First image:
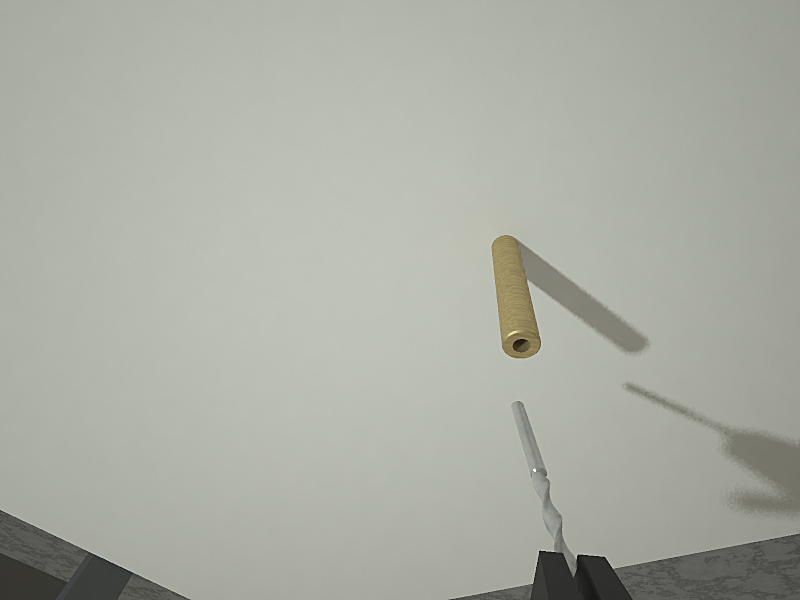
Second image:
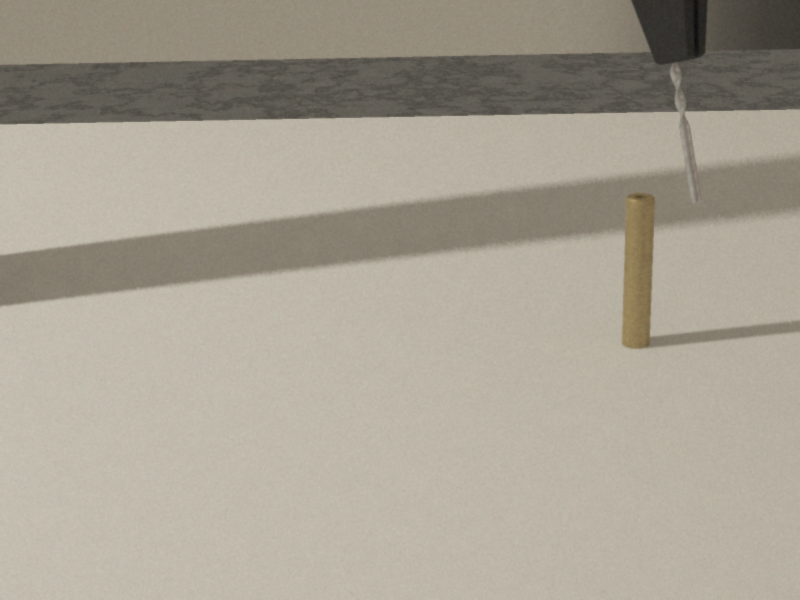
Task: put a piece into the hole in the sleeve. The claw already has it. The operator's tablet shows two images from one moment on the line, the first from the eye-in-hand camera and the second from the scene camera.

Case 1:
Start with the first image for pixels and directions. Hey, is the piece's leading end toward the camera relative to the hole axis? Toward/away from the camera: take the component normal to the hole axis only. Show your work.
The first image: leading end at (517, 405), hole at (521, 345)
The second image: leading end at (696, 202), hole at (640, 196)
Let g be the gap along the axis, d the offset away from the first image's camera, and s the offset to the right in the first image
s ≈ -3.1 mm
In the first image it looks 15.4 mm out along the axis: 0.66 g + 0.75 d + 0.02 s = 15.4
In the second image it looks -1.3 mm out along the axis: 0.96 g - 0.09 d + 0.28 s = -1.3
Solving: g = 1.4 mm, d = 19.4 mm
=> no
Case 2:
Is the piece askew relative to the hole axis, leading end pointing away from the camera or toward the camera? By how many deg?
away, 14°
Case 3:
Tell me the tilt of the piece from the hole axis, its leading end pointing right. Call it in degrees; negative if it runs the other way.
-6
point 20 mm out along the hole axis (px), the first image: (532, 411)
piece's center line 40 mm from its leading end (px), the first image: (559, 540)
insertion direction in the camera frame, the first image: [0.13, -0.57, 0.81]
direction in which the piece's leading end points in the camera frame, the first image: [0.09, -0.34, 0.94]
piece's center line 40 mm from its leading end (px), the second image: (676, 75)
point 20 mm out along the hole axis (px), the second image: (642, 136)
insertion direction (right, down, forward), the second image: [0.02, 0.93, 0.36]
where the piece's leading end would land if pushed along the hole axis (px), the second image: (696, 206)
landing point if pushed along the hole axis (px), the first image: (516, 401)
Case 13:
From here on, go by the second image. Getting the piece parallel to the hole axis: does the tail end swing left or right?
right
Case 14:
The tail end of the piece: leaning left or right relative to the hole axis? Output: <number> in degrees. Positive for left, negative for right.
12
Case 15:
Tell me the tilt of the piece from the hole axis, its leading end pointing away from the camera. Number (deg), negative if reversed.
-10
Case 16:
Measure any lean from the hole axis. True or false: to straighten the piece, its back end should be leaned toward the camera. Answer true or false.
true
